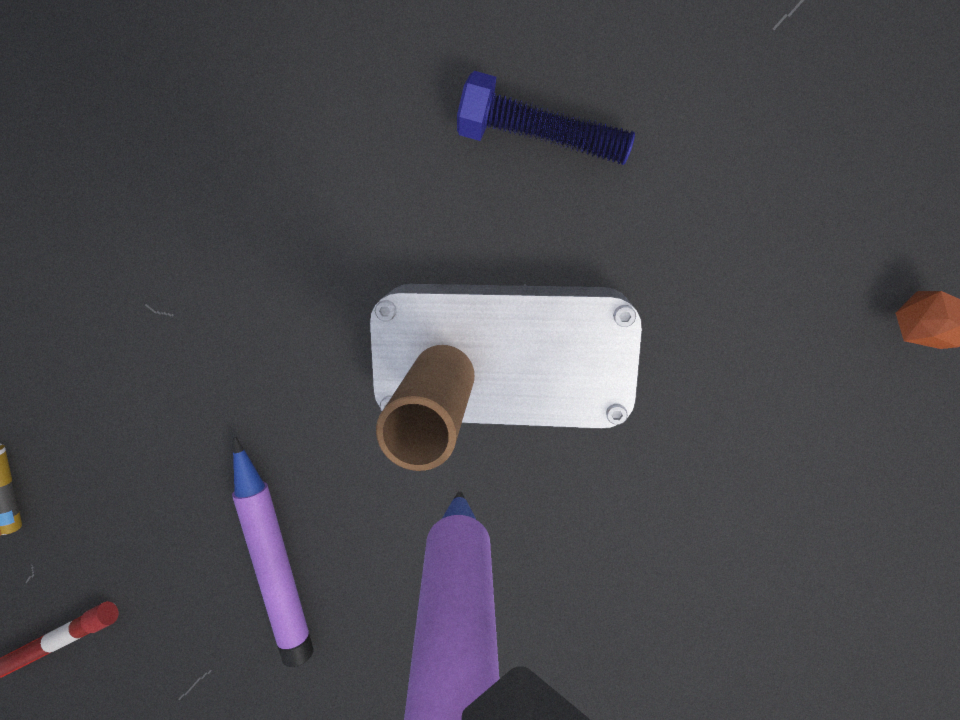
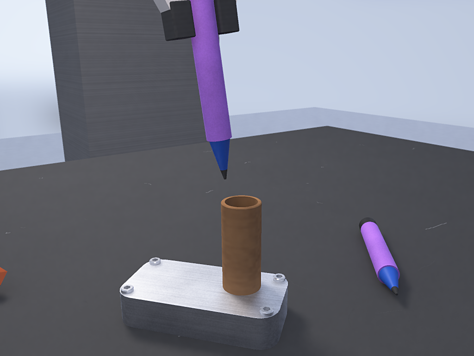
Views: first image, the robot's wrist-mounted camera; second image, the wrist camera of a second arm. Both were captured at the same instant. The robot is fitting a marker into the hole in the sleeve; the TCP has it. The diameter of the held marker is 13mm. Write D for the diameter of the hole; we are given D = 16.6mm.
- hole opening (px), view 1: (415, 434)
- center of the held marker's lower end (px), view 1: (459, 493)
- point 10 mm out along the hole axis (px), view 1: (407, 452)
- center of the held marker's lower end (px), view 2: (225, 179)
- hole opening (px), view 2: (241, 201)
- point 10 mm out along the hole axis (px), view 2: (241, 182)
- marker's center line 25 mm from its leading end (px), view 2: (218, 132)
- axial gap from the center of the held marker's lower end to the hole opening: 0.0075 m
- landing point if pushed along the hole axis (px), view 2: (225, 192)
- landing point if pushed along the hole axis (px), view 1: (463, 478)
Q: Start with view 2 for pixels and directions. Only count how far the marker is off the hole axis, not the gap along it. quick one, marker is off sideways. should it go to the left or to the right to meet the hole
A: to the right
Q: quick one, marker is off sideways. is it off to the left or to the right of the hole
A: to the left
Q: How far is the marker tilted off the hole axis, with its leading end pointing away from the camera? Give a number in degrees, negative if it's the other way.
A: 1
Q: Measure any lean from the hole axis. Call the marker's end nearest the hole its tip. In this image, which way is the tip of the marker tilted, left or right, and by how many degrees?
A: Right, 7 degrees
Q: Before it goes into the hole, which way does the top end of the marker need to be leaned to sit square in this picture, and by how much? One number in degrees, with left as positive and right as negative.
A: -7°
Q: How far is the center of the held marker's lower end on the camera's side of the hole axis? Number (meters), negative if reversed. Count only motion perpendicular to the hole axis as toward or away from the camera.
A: -0.0144
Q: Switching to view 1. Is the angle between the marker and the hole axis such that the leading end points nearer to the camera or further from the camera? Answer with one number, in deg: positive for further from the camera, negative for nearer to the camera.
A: 5
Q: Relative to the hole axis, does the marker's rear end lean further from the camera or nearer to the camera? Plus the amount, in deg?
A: nearer, 5°
